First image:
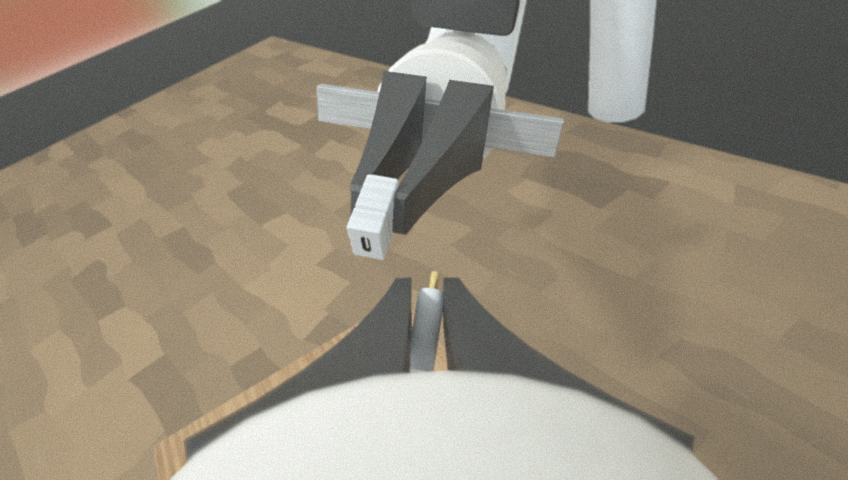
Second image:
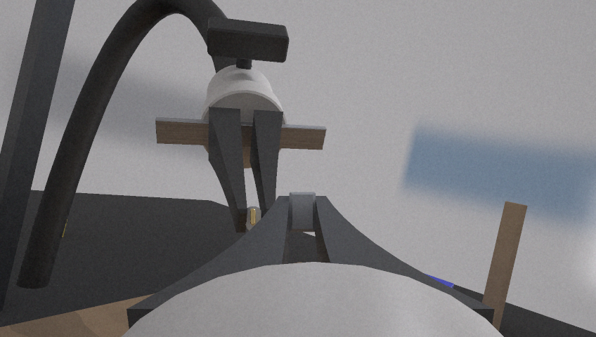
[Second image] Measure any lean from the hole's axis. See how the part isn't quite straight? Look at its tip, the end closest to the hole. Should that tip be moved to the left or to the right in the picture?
Left
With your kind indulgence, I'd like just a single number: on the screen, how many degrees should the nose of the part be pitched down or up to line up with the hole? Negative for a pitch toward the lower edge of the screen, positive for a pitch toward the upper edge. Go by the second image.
-5°
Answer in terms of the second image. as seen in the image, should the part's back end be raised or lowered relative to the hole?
it should be raised.
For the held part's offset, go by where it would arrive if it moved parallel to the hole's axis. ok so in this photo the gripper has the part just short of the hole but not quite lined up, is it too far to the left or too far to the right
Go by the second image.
too far to the left
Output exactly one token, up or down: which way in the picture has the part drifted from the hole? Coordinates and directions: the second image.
down
